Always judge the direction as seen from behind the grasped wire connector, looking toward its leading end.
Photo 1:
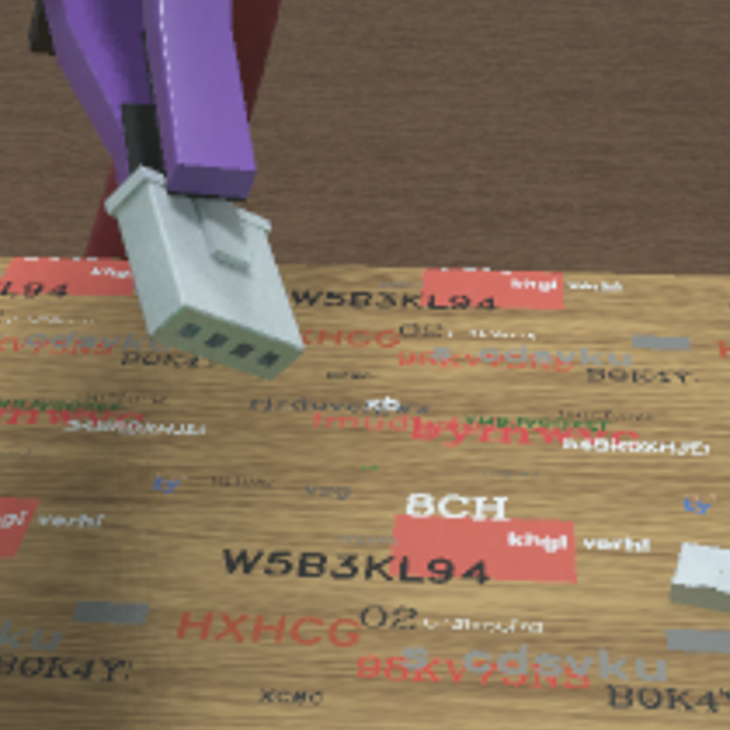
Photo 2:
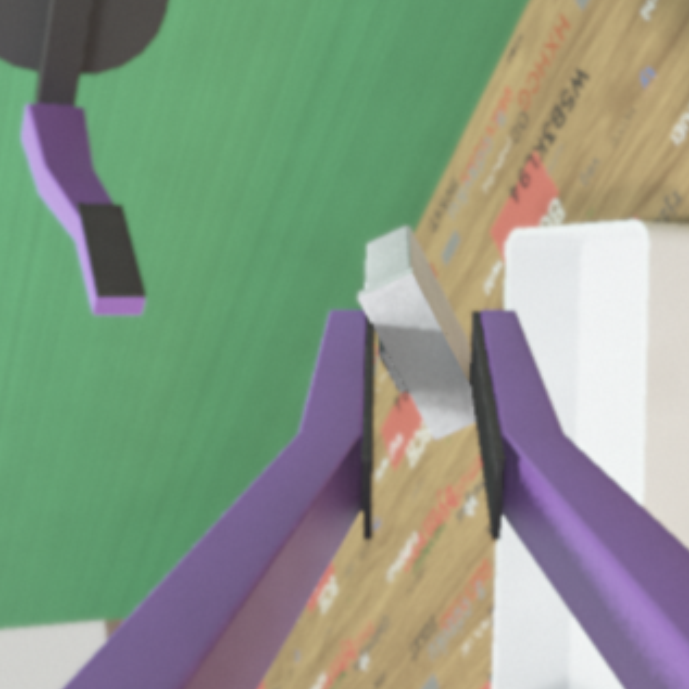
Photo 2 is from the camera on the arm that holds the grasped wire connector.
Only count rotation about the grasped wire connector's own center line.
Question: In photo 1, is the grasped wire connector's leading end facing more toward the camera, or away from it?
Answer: toward
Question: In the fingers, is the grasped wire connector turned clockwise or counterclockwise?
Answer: counterclockwise
